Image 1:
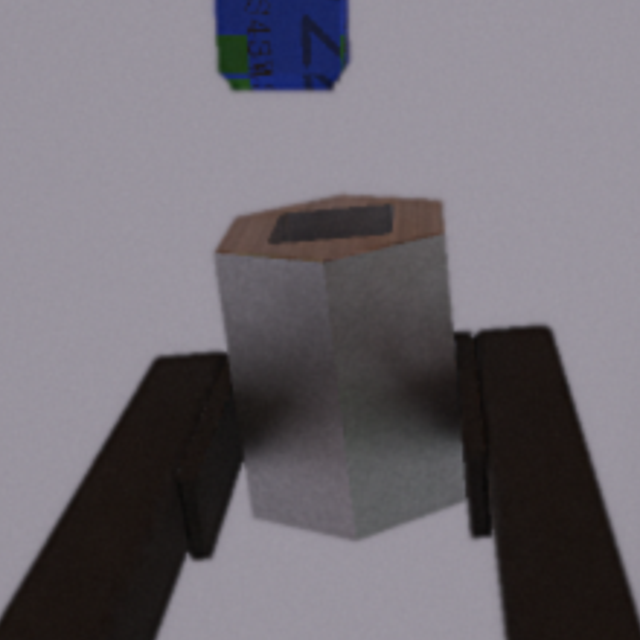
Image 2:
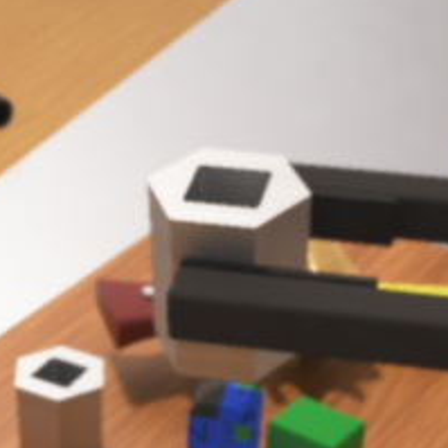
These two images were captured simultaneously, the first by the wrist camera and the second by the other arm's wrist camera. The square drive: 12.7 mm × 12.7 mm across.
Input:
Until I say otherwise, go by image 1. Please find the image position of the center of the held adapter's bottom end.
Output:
(333, 223)
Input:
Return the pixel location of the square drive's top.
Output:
(287, 87)
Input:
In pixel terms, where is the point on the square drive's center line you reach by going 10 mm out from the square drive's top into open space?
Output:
(290, 180)
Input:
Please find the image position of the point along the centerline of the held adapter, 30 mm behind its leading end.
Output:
(361, 471)
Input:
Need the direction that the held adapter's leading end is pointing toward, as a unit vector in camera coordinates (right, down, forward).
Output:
[-0.08, -0.95, -0.30]
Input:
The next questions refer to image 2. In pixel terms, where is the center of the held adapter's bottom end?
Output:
(229, 340)
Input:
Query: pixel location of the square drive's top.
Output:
(227, 394)
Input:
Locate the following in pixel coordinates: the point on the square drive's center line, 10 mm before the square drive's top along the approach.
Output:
(229, 349)
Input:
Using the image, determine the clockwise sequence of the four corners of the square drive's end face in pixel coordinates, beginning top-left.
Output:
(206, 375), (259, 383), (248, 413), (194, 404)
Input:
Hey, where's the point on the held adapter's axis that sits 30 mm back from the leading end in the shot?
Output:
(228, 192)
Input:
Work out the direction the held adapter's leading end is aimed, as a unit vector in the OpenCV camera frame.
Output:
[0.01, 0.74, 0.68]
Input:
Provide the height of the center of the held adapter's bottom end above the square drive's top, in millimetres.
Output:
15 mm
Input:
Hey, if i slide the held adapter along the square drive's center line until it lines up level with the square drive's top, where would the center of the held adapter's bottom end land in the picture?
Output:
(225, 407)
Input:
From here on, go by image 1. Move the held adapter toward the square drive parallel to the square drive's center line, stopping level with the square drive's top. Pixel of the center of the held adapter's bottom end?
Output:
(330, 87)
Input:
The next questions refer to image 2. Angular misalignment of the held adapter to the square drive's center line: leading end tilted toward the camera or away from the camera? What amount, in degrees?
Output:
Away, 4.3 degrees
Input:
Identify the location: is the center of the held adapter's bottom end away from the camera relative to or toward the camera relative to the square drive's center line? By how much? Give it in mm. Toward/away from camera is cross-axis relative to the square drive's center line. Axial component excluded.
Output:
Toward, 5 mm
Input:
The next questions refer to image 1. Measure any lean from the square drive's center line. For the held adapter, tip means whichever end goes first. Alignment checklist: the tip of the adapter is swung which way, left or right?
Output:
left
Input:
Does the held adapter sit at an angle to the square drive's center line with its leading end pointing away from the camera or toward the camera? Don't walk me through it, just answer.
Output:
Toward
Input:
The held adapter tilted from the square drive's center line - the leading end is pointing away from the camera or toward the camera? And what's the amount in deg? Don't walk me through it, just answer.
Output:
Toward, 1.9 degrees
